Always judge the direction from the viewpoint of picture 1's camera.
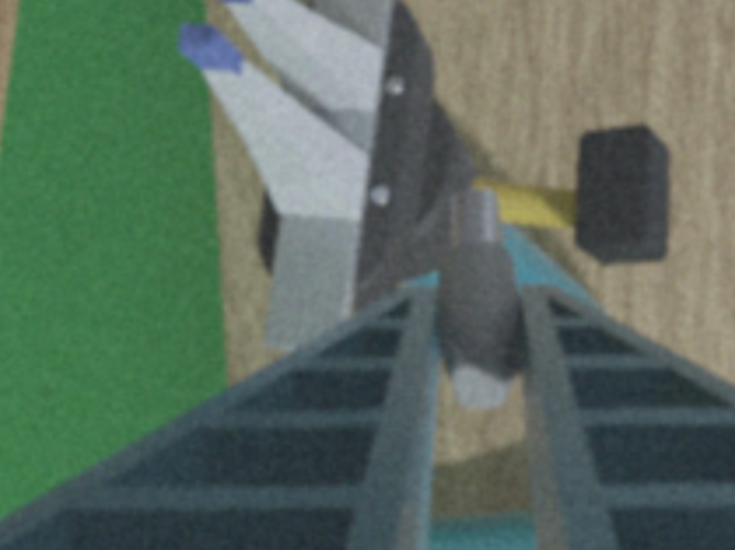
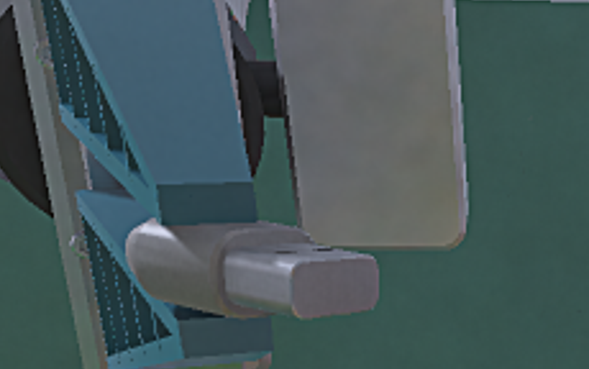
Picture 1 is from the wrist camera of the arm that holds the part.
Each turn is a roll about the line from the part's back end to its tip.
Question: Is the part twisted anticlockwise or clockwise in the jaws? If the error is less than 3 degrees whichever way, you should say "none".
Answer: Anticlockwise
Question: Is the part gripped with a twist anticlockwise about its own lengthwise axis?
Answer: Yes
